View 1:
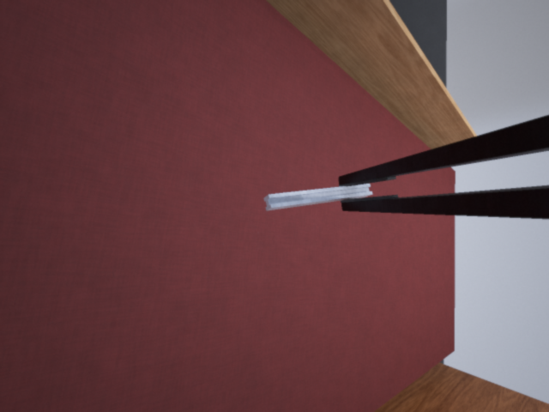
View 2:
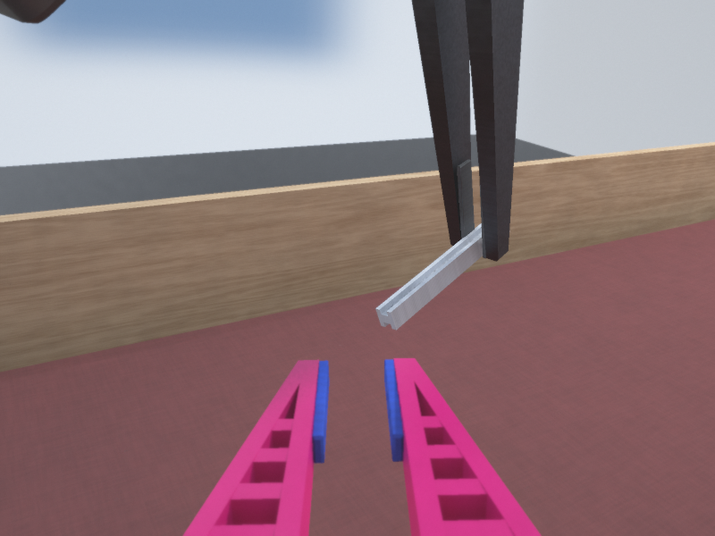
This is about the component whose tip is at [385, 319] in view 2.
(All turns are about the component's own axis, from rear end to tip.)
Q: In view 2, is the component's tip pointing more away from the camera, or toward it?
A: toward
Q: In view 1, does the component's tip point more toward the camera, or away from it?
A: toward
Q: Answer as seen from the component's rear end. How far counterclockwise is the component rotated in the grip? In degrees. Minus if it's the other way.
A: -11
